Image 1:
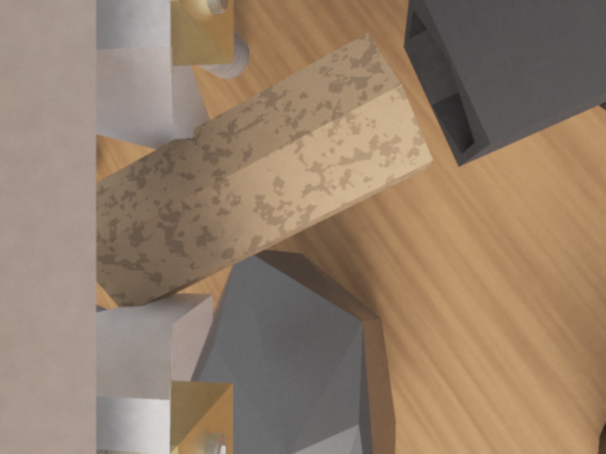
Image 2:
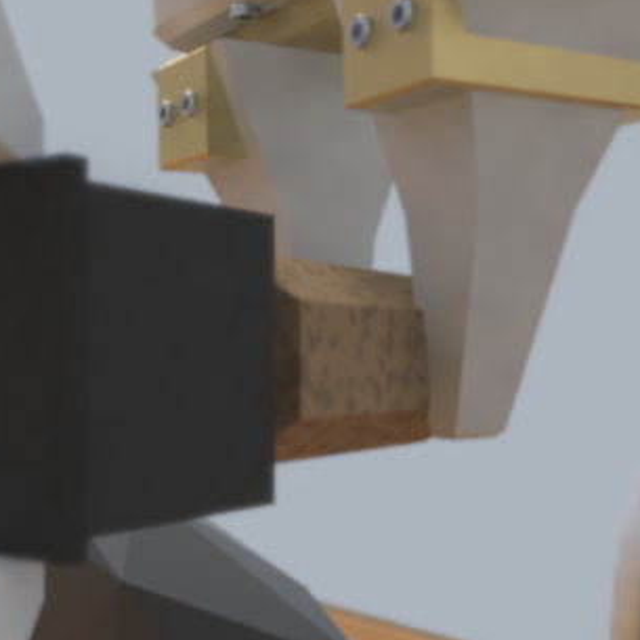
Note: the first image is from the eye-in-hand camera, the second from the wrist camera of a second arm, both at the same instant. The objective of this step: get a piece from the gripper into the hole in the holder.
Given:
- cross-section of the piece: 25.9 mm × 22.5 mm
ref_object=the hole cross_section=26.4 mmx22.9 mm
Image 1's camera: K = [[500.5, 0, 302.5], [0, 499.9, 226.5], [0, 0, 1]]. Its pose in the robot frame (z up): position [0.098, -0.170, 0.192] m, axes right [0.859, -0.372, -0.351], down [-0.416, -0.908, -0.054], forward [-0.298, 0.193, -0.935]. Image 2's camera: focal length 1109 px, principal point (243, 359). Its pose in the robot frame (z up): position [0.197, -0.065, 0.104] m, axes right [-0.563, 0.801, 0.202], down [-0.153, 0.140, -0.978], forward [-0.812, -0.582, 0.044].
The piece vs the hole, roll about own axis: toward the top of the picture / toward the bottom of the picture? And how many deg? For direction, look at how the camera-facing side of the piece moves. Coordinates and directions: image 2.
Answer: 0°
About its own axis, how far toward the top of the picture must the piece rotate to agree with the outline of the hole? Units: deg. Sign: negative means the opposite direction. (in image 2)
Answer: 0
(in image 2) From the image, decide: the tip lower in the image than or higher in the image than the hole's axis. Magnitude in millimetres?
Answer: 0 mm
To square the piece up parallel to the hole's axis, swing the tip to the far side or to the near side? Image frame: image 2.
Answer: far side
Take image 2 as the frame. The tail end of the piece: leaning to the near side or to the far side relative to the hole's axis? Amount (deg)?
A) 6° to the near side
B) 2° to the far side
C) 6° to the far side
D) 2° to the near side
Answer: B
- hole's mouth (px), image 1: (439, 86)
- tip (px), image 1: (398, 105)
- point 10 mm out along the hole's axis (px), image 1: (383, 112)
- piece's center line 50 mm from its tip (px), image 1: (149, 235)
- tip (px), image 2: (216, 359)
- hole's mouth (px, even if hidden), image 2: (176, 359)
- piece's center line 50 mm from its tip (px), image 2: (404, 359)
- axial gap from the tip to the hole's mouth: 7 mm
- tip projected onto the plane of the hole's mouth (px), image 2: (176, 359)
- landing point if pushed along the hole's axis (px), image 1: (439, 86)
